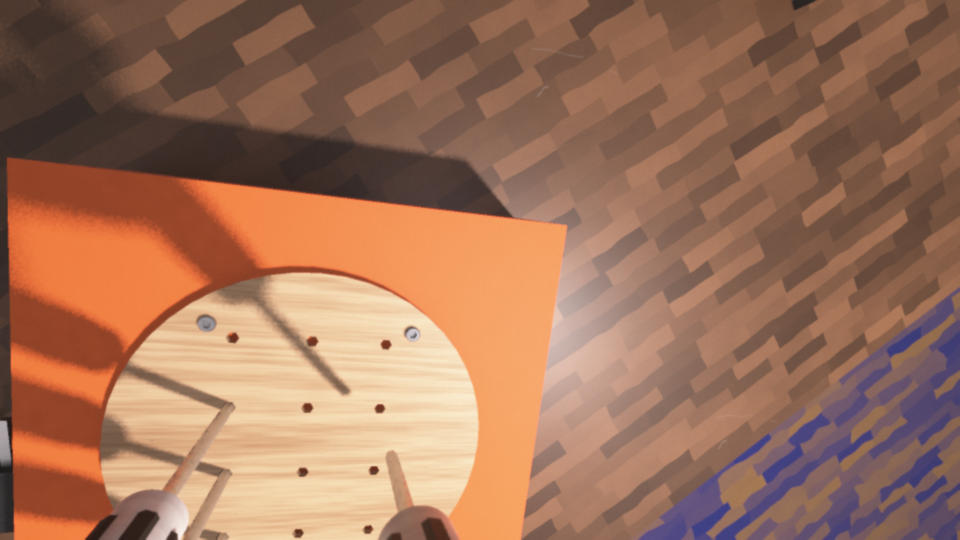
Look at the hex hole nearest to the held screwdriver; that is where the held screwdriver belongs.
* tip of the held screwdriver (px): (391, 455)
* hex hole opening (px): (379, 408)
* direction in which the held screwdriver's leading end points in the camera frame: [-0.27, 0.12, 0.96]
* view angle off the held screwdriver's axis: 16 degrees
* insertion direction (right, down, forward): [-0.23, -0.16, 0.96]
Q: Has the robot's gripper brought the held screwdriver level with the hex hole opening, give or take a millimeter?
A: no
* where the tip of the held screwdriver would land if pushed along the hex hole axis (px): (388, 412)
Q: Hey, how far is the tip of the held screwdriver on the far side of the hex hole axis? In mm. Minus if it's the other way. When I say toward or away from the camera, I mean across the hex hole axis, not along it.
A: 1.9
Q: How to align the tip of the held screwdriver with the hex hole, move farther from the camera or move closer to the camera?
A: closer
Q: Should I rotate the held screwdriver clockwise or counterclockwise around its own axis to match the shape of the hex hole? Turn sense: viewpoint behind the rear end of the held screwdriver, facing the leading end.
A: clockwise
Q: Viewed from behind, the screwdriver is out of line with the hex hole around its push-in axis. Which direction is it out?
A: Counterclockwise
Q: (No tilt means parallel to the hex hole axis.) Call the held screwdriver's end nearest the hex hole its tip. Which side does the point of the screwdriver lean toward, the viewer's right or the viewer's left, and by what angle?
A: The viewer's left, 3°
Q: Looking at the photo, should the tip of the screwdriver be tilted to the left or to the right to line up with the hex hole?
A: To the right.
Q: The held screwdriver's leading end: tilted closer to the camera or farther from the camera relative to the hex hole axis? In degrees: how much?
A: farther, 16 degrees
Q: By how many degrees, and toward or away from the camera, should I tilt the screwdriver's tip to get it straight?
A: 16 degrees, toward the camera.
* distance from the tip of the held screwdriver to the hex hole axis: 3.5 mm
